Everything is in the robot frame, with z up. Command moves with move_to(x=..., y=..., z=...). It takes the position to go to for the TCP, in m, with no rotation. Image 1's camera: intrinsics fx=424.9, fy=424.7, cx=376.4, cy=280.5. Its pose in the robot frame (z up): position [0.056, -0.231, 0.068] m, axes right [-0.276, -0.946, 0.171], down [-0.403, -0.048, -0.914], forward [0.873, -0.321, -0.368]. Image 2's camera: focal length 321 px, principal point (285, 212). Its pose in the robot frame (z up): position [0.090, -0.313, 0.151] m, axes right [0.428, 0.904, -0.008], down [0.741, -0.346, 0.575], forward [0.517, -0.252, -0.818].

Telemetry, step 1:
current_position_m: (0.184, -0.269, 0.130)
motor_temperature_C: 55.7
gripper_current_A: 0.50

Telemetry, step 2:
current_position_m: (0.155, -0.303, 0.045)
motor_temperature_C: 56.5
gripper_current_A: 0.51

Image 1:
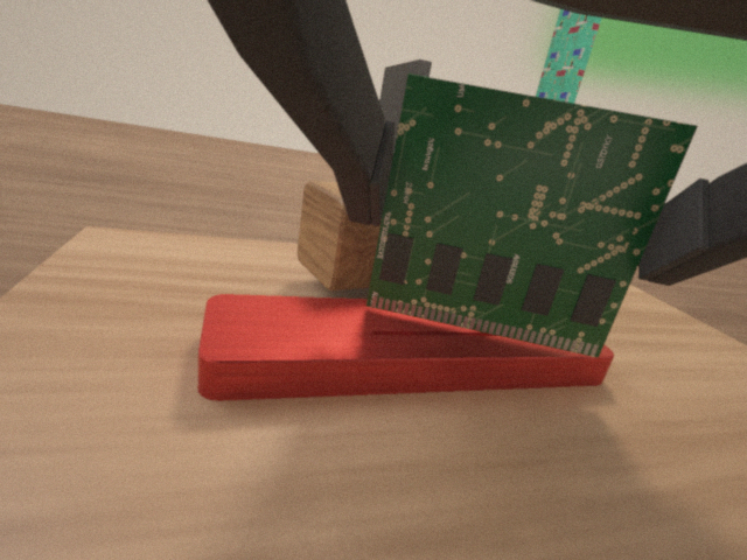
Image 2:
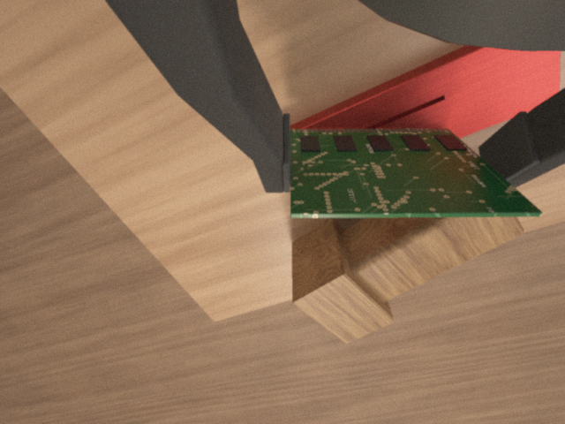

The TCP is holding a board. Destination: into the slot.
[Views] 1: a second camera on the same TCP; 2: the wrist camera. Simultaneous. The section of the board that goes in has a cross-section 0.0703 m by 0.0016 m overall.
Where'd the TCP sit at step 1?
(0.184, -0.269, 0.130)

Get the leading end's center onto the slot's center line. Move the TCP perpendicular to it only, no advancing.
move_to(x=0.155, y=-0.305, z=0.045)
